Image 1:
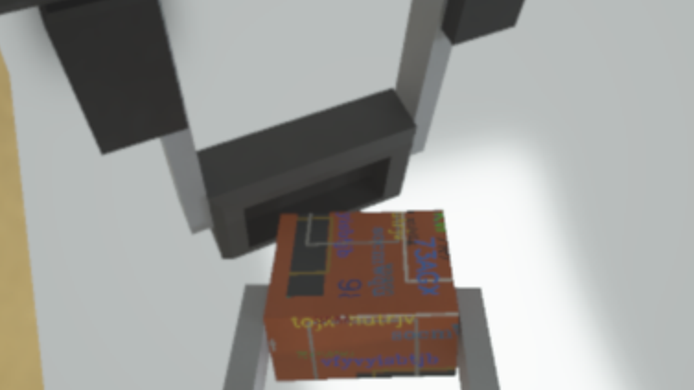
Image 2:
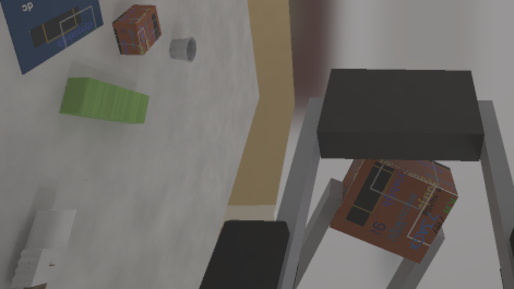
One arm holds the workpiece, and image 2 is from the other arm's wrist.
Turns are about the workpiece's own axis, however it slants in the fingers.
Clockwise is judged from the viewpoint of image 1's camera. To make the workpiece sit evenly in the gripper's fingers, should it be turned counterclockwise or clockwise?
Clockwise
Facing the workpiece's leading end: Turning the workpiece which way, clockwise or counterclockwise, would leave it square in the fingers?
Counterclockwise
